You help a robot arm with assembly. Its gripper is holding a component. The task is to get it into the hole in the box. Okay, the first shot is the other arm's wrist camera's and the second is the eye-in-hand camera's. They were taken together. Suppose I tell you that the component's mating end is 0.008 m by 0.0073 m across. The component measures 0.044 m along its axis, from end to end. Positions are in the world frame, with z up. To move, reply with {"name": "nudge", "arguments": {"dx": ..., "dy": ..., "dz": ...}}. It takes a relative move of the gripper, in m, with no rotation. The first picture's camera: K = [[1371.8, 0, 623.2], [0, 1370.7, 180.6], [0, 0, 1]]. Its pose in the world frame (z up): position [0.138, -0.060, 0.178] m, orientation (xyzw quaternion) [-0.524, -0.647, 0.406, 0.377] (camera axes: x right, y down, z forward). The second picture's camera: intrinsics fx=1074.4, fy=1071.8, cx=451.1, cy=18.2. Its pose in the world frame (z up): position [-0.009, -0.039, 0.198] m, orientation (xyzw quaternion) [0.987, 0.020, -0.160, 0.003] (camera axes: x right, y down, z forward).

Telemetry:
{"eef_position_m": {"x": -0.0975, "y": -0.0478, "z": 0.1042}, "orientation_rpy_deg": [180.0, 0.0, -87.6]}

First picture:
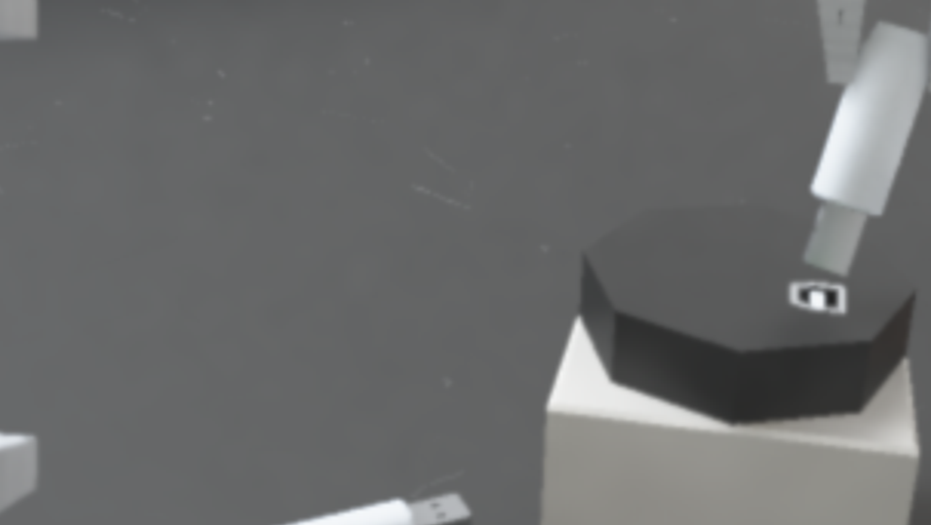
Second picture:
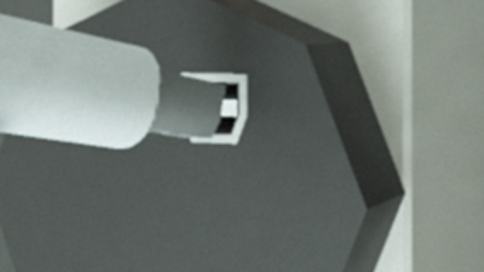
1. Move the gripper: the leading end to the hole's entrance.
{"name": "nudge", "arguments": {"dx": -0.0025, "dy": -0.0003, "dz": -0.0071}}
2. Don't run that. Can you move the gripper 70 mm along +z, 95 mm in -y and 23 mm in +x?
{"name": "nudge", "arguments": {"dx": 0.0230, "dy": -0.0950, "dz": 0.0700}}
